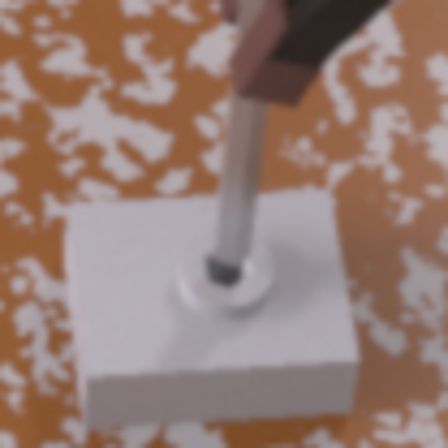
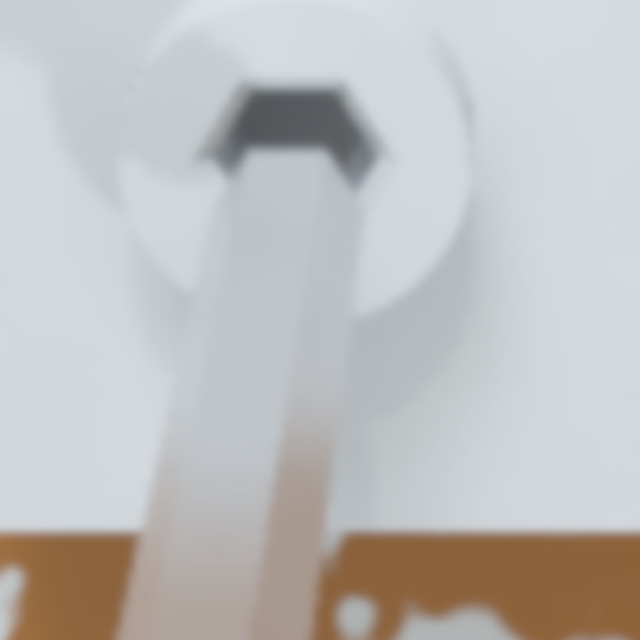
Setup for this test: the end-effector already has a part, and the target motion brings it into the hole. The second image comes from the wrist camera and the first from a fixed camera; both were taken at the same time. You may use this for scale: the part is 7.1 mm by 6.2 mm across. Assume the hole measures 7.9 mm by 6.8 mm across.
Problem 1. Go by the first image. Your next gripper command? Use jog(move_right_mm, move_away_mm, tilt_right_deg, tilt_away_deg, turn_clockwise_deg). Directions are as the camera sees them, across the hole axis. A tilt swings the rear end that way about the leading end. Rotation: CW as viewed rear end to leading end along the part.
jog(-0.3, -0.1, 0, 0, 0)
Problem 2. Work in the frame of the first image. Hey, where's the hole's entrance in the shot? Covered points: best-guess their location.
[227, 266]
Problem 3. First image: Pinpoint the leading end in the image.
[230, 251]
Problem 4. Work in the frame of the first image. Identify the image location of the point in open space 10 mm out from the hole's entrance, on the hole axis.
[231, 232]
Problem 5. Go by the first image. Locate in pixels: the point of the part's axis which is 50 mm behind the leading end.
[252, 70]
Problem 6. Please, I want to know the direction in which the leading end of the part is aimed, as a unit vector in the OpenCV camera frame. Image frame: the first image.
[-0.05, 0.72, 0.69]
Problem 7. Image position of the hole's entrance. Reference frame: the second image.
[294, 164]
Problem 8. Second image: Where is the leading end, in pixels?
[288, 208]
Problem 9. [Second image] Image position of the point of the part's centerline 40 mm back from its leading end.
[216, 622]
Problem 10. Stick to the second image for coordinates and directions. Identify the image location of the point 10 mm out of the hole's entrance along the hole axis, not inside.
[280, 247]
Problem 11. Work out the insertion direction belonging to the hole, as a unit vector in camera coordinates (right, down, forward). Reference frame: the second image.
[0.00, -0.28, 0.96]
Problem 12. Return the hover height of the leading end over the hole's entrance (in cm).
0.46 cm
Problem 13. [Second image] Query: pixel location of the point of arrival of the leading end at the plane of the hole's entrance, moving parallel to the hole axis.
[294, 171]
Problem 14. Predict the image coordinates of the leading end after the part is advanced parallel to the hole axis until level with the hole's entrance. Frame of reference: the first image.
[229, 266]
